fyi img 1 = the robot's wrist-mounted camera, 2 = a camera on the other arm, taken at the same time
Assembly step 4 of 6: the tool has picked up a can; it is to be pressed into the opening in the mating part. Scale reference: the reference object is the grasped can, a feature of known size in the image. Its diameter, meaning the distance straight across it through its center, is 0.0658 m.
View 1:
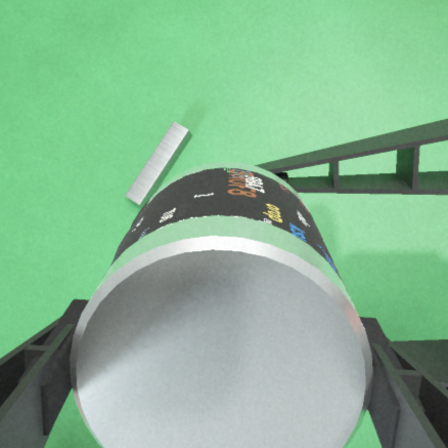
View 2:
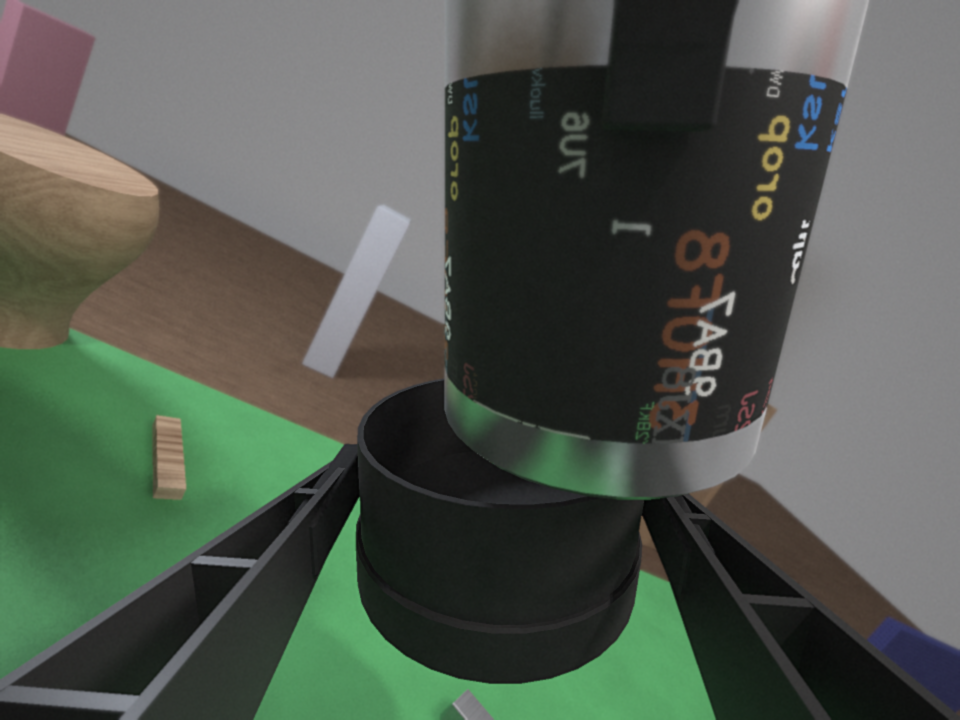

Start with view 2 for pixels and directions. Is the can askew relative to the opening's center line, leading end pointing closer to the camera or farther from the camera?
Farther

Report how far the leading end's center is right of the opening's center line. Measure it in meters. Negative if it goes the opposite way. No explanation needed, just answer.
+0.0206

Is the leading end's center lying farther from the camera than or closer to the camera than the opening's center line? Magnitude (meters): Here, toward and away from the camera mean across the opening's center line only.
Closer, 0.0099 m

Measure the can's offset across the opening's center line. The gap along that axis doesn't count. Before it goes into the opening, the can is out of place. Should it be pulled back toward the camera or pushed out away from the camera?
Pushed out
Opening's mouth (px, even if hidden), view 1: (200, 289)
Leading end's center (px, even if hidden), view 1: (226, 250)
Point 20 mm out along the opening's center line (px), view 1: (193, 313)
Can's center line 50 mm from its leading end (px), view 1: (222, 317)
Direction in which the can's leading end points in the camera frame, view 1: [0.05, -0.27, 0.96]
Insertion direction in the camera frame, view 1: [0.11, -0.27, 0.96]
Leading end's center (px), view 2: (591, 413)
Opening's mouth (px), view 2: (503, 424)
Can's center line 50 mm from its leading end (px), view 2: (619, 177)
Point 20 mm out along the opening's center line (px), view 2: (507, 348)
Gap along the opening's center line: 0.0095 m
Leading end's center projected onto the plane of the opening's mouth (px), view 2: (587, 451)
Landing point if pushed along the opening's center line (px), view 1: (227, 241)
